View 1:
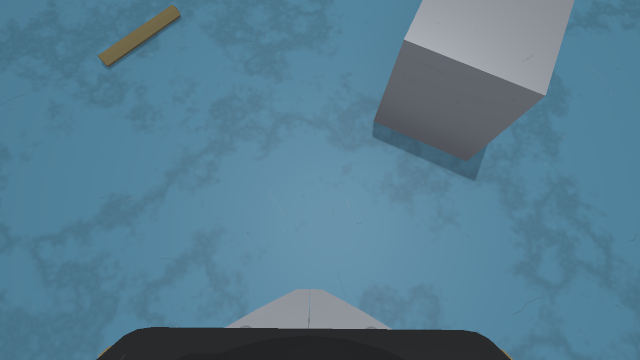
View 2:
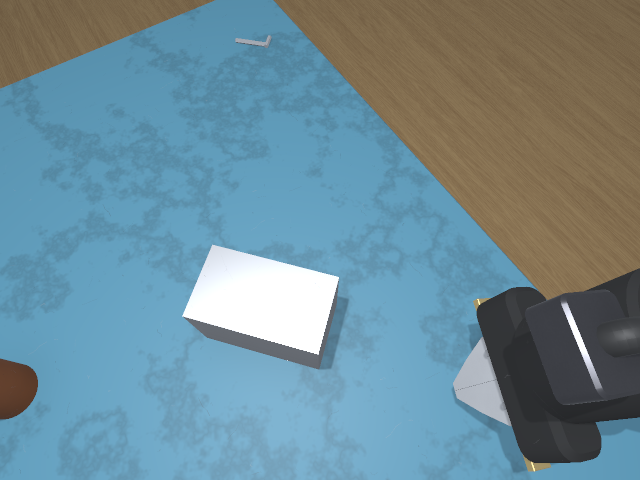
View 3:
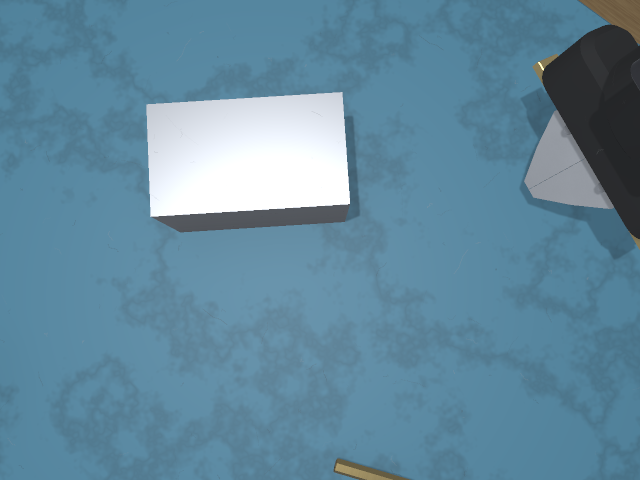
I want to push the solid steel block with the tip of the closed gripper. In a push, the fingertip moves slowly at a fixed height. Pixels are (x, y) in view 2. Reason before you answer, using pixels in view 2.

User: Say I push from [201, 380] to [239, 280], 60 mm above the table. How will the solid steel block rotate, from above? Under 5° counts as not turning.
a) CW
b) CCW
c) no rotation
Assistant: Center of mass: [268, 309]
Looking along the push, its line passes 26 mm left of the center of mass.
Pushing on the left turns it clockwise.
Answer: a
